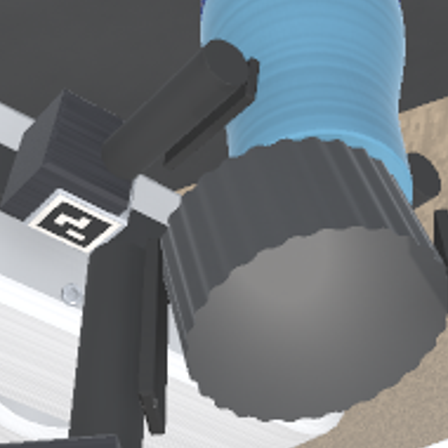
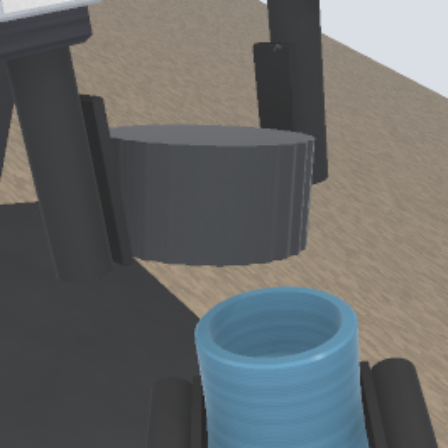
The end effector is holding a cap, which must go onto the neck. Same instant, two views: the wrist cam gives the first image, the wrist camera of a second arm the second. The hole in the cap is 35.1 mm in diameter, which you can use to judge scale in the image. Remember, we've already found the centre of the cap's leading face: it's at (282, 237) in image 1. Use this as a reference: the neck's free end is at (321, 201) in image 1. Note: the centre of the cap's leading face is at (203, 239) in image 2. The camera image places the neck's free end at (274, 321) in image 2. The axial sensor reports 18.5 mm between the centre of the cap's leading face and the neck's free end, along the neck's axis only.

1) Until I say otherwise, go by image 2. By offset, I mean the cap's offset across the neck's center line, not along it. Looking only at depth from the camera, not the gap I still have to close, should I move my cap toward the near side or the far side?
Toward the near side.
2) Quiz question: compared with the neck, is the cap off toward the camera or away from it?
Away from it
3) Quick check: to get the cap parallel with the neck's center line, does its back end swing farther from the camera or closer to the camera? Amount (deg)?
Closer, 9 degrees
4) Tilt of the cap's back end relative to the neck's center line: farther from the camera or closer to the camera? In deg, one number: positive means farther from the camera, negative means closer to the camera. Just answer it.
+9
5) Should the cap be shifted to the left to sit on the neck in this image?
No
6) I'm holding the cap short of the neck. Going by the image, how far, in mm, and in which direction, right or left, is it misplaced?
12.1 mm, left
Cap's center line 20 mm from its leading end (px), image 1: (320, 329)
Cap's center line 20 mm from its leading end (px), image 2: (206, 135)
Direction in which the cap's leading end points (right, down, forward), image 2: [-0.03, 0.95, 0.32]
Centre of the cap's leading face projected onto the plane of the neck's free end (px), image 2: (215, 320)
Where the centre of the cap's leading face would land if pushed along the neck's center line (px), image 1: (277, 162)
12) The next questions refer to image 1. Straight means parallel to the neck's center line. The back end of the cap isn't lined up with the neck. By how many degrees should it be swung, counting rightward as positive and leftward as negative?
-13°
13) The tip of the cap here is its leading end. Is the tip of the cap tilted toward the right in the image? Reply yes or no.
no
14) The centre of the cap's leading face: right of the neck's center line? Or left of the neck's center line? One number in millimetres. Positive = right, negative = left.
-7.1
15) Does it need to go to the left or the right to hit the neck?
right
